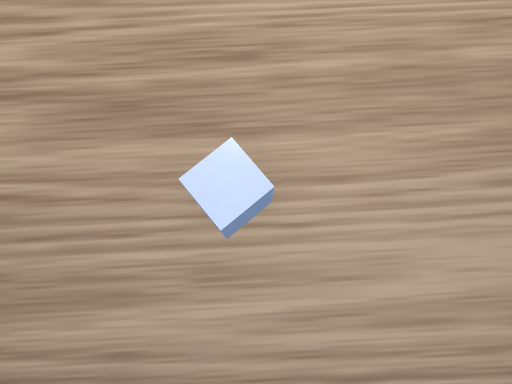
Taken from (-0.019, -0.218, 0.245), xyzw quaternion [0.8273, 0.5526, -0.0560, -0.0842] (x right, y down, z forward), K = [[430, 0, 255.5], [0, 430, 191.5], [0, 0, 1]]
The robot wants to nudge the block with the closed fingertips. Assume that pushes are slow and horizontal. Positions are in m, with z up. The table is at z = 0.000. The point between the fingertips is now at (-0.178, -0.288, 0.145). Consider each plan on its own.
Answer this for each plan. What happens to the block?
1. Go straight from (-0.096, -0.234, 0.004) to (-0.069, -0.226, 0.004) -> It slides, and turns counterclockwise by about 25° (seen from above).
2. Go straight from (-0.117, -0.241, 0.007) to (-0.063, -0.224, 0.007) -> It slides, and turns counterclockwise by about 35° (seen from above).
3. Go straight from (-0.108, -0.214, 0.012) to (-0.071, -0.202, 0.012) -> It slides, and turns clockwise by about 35° (seen from above).
